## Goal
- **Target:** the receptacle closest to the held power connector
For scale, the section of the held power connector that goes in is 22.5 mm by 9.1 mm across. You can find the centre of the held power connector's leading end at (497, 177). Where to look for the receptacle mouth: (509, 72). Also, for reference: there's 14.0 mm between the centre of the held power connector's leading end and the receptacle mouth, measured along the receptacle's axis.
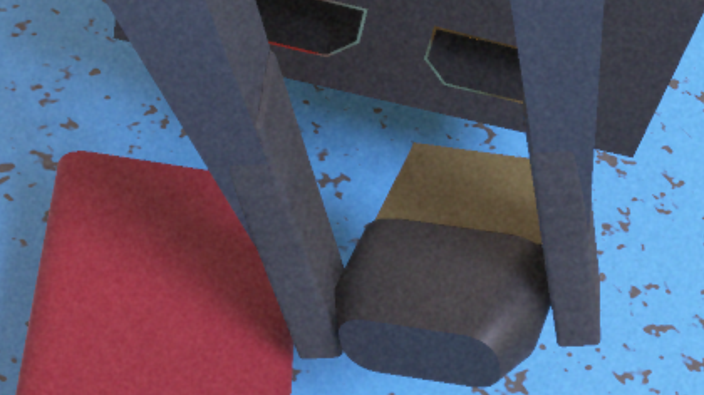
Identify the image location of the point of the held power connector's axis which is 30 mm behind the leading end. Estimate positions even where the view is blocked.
(427, 335)
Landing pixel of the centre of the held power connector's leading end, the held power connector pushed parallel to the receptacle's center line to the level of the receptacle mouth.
(500, 105)
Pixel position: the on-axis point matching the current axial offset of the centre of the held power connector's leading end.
(506, 144)
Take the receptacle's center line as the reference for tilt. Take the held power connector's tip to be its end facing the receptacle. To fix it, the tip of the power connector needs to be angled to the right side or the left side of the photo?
It needs to be angled to the left side.
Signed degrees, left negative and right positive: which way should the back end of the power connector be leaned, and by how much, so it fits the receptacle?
+15°
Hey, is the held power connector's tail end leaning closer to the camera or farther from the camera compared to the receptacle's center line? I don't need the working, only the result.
closer
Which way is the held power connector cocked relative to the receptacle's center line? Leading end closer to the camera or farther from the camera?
farther
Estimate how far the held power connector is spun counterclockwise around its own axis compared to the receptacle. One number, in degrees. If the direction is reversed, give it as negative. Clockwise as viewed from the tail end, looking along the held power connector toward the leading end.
22
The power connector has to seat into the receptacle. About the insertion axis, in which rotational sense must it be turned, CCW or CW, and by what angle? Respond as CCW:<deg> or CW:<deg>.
CW:22
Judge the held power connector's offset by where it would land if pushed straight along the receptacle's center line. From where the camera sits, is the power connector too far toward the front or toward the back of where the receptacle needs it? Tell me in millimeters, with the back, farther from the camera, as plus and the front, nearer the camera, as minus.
+6.5 mm
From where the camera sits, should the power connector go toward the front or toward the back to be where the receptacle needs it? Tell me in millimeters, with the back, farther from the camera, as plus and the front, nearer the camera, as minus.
-6.5 mm
